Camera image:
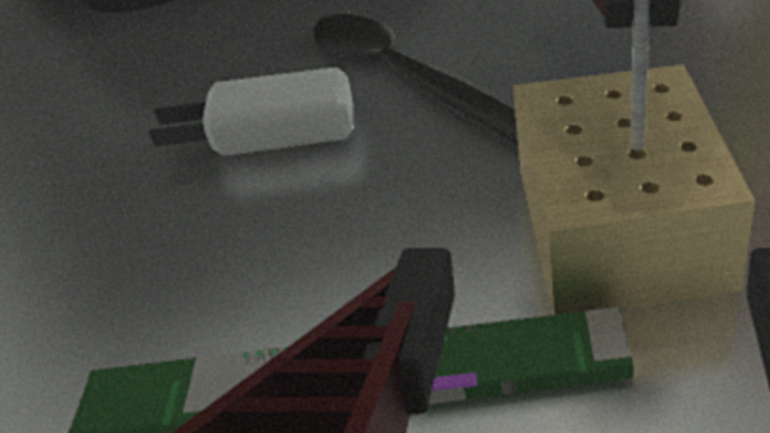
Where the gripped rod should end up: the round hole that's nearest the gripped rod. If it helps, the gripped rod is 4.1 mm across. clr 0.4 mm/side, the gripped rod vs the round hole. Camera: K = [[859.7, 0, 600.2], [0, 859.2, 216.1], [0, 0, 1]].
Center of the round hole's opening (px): [637, 153]
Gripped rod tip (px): [637, 145]
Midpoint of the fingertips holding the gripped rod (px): [642, 15]
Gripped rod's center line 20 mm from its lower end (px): [639, 84]
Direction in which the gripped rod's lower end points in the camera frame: [0.01, 0.74, 0.67]
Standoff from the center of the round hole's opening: 2.9 mm
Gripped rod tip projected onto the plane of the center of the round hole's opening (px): [637, 153]
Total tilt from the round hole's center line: 0°
